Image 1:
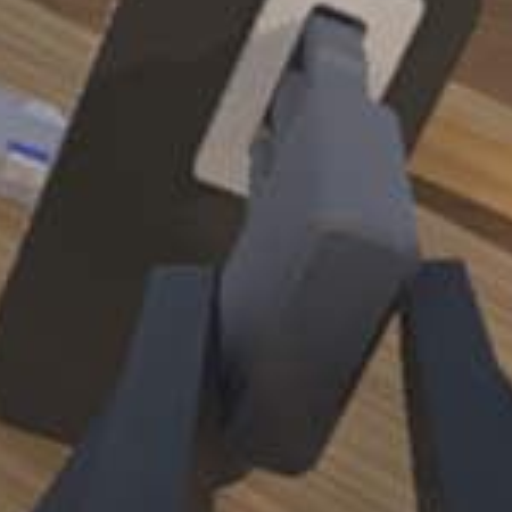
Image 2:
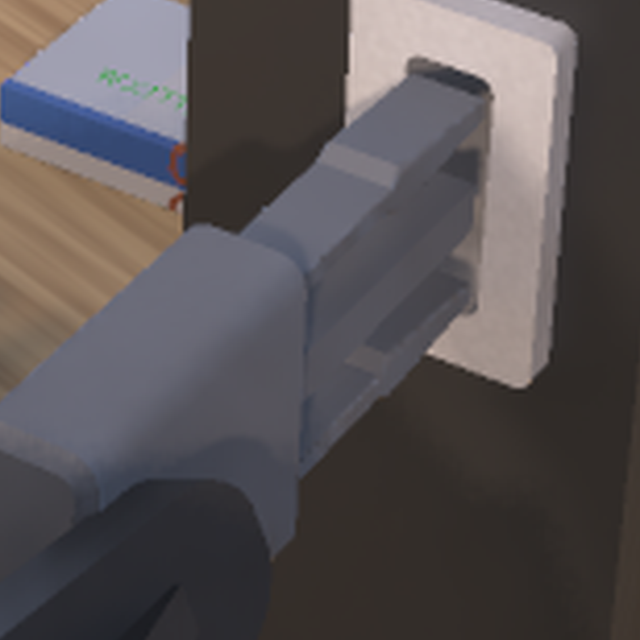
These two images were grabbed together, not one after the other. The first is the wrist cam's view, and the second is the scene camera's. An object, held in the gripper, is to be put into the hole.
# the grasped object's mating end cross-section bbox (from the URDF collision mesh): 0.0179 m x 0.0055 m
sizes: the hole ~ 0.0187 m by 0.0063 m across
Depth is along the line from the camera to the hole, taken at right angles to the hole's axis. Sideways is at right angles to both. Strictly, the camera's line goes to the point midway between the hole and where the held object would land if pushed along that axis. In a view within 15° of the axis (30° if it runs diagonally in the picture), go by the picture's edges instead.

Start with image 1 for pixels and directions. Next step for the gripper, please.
It's lined up and straight, so push it straight in.

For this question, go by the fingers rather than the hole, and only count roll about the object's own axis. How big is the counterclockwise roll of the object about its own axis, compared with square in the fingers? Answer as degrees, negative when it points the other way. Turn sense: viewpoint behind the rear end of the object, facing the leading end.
-24.5

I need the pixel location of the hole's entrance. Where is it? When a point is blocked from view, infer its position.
[306, 90]

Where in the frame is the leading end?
[305, 91]

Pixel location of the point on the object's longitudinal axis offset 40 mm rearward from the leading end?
[310, 302]

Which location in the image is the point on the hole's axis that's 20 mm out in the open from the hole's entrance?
[309, 179]

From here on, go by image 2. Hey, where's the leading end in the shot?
[439, 190]

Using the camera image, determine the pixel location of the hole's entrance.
[442, 188]

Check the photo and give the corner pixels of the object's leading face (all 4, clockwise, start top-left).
[408, 72], [485, 99], [470, 305], [396, 276]

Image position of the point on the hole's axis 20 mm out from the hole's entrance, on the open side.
[281, 347]

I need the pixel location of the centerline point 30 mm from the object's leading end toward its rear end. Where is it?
[189, 436]

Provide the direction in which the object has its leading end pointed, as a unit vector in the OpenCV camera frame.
[0.52, -0.42, 0.74]

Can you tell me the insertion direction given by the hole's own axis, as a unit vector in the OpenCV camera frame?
[0.52, -0.42, 0.74]

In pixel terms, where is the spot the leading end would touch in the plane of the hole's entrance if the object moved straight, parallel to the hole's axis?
[441, 188]

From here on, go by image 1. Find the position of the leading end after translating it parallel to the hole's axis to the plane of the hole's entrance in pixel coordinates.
[305, 91]
